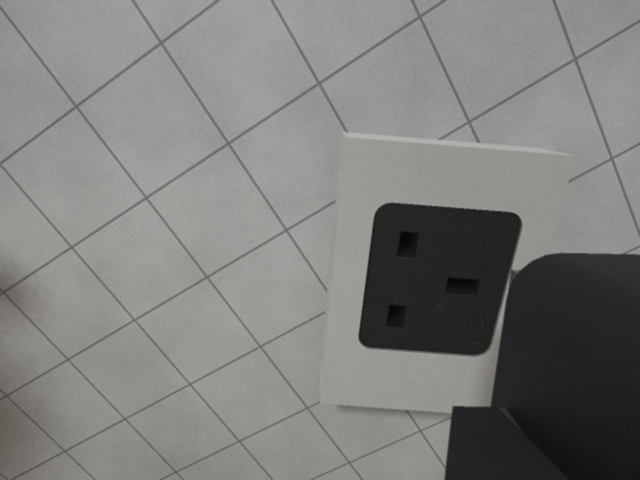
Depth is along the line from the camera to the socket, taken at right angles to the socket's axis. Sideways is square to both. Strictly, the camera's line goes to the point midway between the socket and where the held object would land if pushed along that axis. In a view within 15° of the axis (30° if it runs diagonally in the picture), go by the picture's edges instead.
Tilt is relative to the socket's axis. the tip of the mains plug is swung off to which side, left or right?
left

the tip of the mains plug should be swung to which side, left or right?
right

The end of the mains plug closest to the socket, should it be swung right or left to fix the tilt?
It should be swung right.

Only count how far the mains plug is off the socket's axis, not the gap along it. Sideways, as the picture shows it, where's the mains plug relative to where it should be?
Too far right

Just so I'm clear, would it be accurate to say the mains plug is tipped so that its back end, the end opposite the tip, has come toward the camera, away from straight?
Yes

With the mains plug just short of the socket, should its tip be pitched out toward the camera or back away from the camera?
Out toward the camera

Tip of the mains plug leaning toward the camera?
No

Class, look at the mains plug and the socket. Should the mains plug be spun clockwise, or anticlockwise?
clockwise
